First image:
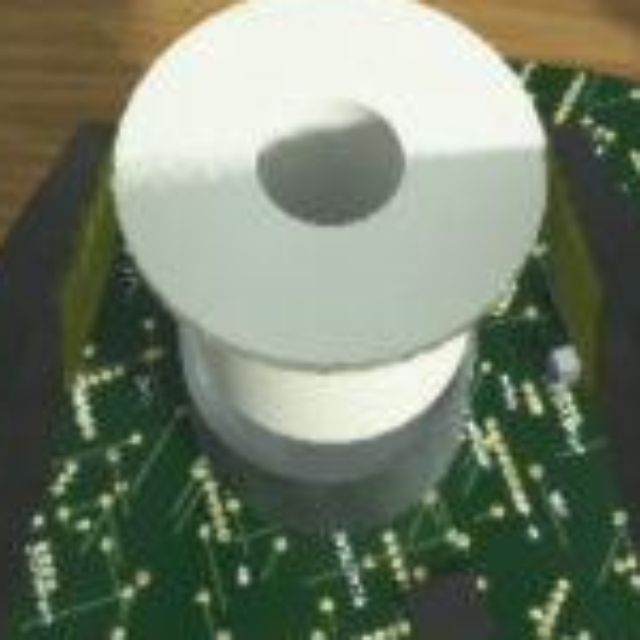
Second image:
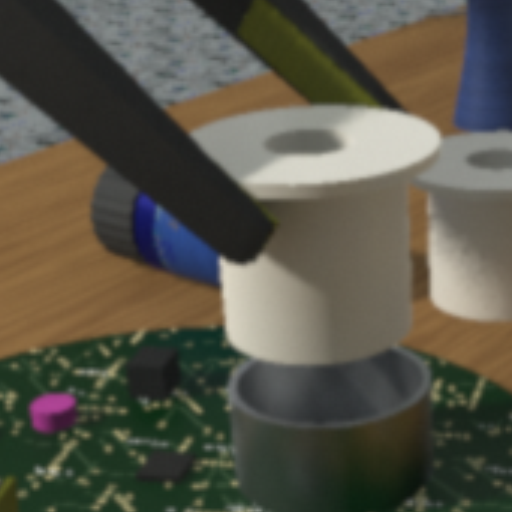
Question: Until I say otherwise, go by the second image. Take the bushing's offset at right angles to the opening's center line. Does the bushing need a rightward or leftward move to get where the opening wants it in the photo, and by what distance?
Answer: Rightward, 1.0 mm
